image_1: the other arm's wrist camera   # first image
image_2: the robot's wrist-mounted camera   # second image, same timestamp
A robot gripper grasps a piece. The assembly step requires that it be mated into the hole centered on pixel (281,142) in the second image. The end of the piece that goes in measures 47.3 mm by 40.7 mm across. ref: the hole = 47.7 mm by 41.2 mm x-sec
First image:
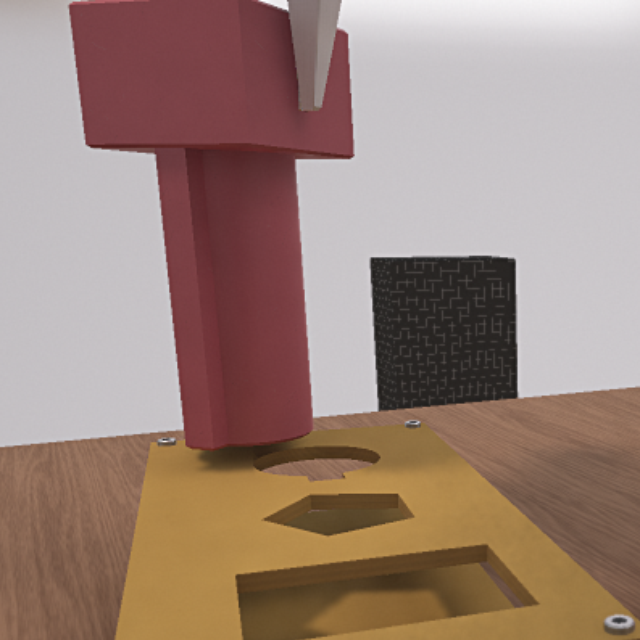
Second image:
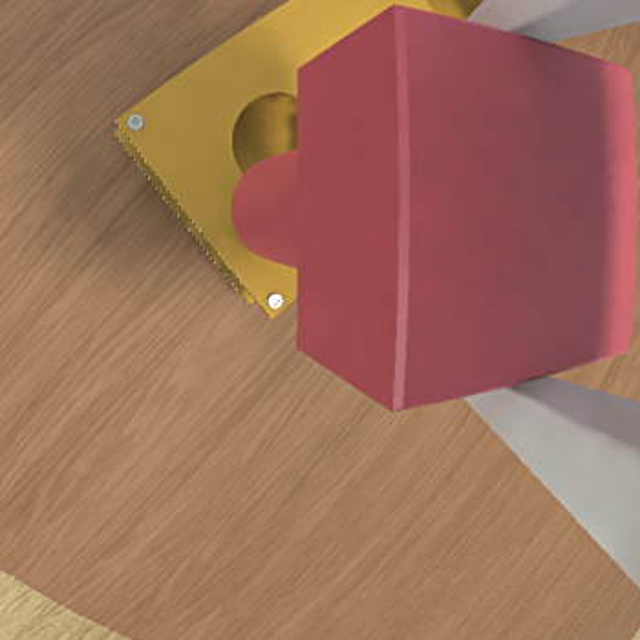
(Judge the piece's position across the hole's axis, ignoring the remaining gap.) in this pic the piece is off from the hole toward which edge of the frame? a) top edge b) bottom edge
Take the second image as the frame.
b
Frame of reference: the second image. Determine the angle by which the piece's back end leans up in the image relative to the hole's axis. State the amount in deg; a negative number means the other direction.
0
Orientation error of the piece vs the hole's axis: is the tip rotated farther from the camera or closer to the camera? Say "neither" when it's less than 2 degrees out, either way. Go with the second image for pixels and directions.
neither
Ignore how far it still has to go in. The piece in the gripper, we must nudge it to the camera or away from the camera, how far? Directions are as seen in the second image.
Away from the camera, 7 mm.
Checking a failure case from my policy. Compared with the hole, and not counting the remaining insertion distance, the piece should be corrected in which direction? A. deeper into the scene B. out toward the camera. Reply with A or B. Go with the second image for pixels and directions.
A
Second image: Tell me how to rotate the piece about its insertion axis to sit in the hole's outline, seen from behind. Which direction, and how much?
Counterclockwise, 39 degrees
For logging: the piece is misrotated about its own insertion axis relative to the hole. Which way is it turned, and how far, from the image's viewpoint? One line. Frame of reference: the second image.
clockwise 39 degrees
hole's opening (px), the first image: (317, 460)
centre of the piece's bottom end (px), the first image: (252, 433)
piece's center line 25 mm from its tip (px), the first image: (246, 361)
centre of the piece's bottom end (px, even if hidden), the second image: (281, 209)
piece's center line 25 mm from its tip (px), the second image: (305, 209)
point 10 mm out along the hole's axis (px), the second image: (290, 139)
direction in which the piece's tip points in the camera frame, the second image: [-0.33, -0.01, 0.94]
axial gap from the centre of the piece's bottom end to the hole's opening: 7 mm
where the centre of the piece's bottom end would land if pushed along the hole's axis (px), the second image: (276, 209)
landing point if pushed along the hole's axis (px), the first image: (254, 452)
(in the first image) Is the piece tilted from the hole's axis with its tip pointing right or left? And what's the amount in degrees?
0 degrees
